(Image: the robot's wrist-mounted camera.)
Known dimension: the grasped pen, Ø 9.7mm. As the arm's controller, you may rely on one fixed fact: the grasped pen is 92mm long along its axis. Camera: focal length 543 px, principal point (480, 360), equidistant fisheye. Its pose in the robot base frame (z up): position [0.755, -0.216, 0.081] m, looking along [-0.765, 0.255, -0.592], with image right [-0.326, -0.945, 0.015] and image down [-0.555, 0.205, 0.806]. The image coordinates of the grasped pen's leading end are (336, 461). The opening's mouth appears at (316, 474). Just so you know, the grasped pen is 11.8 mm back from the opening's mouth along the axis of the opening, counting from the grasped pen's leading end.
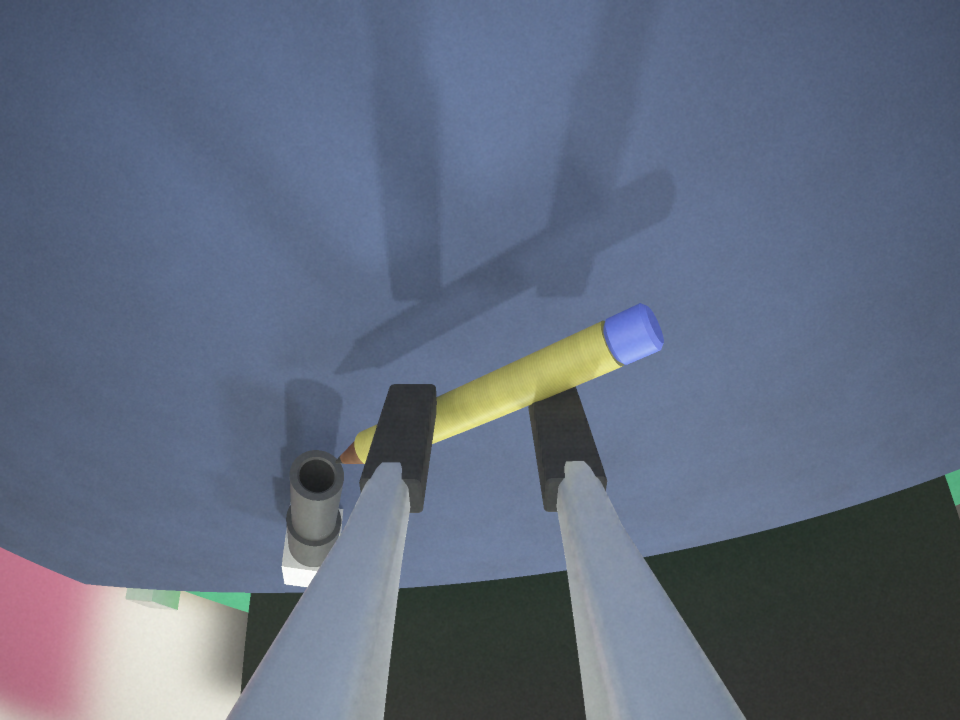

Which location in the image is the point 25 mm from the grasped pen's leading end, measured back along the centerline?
(399, 435)
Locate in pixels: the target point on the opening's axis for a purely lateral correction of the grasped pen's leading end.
(318, 458)
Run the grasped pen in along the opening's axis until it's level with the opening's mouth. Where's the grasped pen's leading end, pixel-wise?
(334, 478)
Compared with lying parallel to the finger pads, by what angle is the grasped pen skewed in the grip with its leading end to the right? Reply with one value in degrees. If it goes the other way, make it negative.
-52
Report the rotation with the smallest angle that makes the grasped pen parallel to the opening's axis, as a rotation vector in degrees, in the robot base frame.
[0, 0, 35]
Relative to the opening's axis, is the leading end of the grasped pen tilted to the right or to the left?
left
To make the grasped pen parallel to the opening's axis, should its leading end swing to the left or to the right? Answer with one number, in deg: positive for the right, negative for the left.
+35
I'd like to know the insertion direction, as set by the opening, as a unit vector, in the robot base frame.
[-0.81, 0.59, 0.00]
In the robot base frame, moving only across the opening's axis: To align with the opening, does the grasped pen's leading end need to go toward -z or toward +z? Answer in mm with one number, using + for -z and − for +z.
+0.3
